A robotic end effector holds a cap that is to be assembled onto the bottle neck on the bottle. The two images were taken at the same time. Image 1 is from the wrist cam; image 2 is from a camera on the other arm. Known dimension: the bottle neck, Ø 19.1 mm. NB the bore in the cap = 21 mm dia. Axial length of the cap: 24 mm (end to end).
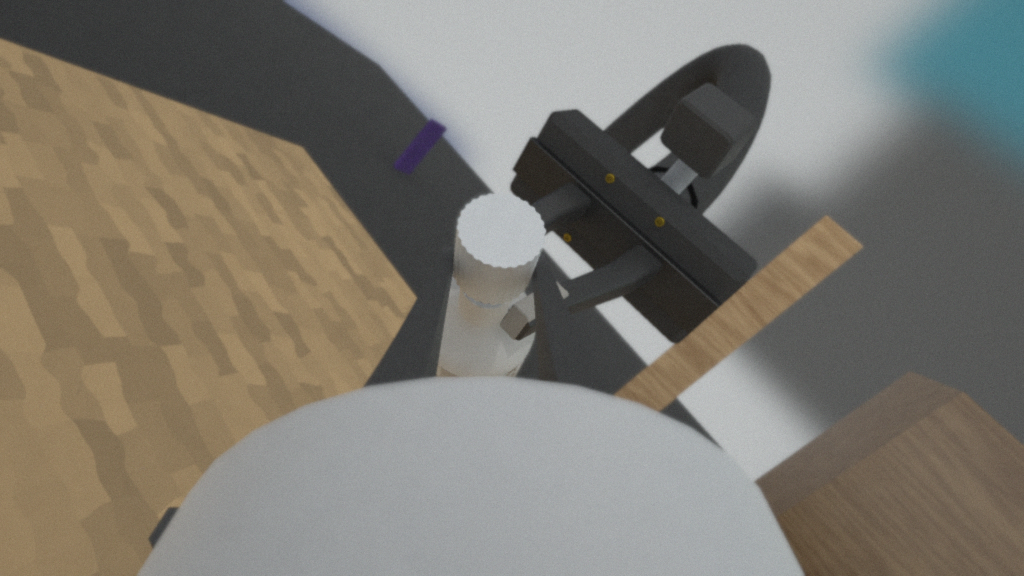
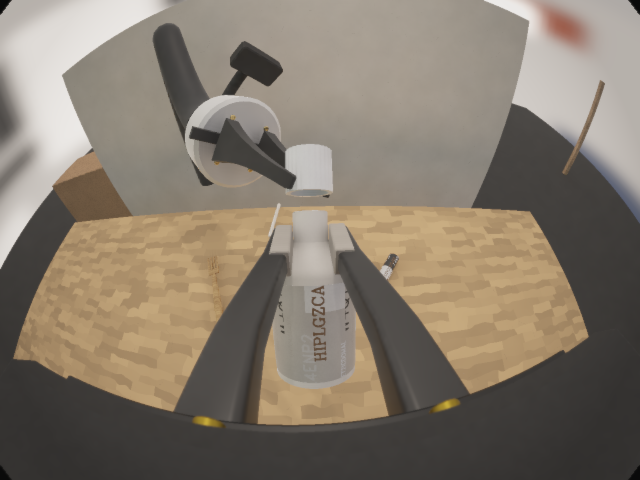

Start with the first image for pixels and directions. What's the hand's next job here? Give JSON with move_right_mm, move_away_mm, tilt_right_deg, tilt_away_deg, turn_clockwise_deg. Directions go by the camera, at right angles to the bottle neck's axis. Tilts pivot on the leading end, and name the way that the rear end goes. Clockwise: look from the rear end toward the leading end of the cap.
{"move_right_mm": 0.0, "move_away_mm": 0.0, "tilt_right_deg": 0, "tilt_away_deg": 0, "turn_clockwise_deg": 0}
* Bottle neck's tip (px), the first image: (488, 283)
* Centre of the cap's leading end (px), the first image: (491, 269)
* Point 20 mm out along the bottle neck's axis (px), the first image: (495, 254)
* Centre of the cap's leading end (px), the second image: (309, 193)
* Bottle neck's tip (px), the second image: (309, 211)
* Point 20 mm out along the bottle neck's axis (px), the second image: (308, 176)
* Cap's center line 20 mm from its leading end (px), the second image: (308, 158)
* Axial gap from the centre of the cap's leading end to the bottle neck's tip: 10.4 mm
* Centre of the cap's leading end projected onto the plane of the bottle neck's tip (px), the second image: (309, 211)
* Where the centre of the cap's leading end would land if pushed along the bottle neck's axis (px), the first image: (488, 284)
